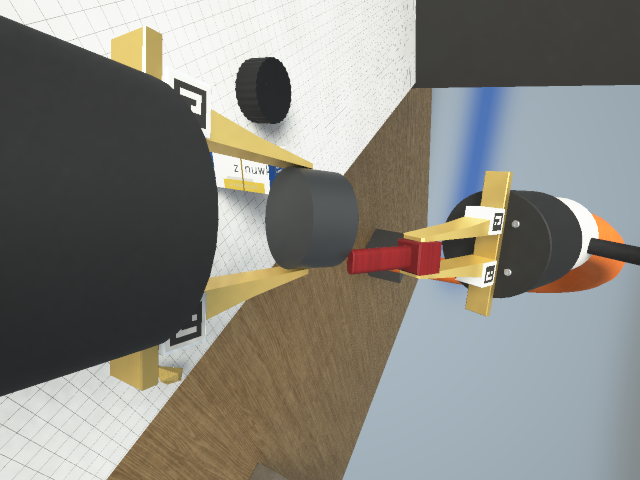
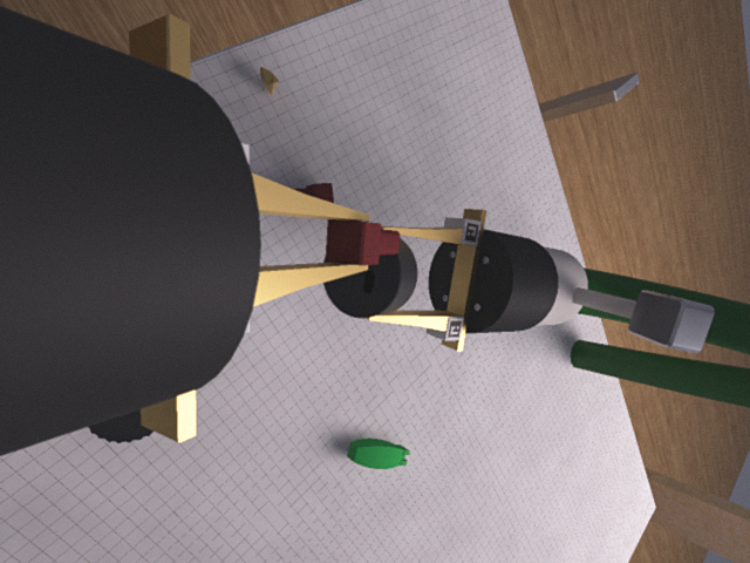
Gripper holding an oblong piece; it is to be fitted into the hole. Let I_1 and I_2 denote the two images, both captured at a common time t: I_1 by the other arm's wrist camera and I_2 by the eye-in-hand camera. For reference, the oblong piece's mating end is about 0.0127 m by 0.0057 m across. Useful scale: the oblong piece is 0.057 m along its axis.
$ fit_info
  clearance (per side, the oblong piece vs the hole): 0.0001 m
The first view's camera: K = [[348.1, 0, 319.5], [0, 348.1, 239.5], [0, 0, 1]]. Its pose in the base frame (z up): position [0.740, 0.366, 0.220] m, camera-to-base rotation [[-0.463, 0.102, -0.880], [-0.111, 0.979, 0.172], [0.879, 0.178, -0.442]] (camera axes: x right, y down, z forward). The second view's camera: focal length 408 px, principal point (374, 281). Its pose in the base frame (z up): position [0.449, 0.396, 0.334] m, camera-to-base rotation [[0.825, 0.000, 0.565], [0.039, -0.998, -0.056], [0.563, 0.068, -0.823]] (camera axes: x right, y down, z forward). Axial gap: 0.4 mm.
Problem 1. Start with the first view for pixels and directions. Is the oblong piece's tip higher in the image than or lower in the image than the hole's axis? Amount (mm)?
24.7 mm lower
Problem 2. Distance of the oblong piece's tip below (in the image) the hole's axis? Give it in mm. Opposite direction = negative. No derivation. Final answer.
24.7
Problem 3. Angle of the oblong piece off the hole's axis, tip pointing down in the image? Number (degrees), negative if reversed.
2
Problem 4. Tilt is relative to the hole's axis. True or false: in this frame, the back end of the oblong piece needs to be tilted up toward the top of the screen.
False
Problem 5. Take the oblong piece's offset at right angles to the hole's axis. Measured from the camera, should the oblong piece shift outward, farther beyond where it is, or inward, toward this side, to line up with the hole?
Outward
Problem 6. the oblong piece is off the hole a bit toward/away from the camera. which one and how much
toward, 10.6 mm
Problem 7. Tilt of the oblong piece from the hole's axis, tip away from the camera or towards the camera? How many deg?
2° away
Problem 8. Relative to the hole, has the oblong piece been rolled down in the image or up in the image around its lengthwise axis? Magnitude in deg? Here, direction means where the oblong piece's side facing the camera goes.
3° down
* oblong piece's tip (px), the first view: (349, 262)
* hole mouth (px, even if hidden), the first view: (336, 213)
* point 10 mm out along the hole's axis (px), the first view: (351, 214)
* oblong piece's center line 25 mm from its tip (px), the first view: (387, 258)
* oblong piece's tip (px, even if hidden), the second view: (395, 242)
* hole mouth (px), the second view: (368, 281)
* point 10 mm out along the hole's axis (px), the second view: (360, 282)
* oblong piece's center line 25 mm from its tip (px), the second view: (375, 242)
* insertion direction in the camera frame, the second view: [0.44, -0.03, 0.90]
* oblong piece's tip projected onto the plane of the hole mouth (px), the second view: (395, 242)
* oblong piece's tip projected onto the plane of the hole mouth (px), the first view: (349, 262)
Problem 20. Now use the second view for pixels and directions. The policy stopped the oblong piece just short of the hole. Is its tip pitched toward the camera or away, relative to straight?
Its tip is pitched away from the camera.
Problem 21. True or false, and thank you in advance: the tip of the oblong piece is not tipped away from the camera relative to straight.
False
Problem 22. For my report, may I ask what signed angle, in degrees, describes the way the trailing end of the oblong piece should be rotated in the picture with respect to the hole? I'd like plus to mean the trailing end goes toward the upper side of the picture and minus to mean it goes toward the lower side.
+3°
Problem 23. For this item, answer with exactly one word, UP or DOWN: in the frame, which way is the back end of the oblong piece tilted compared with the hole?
DOWN
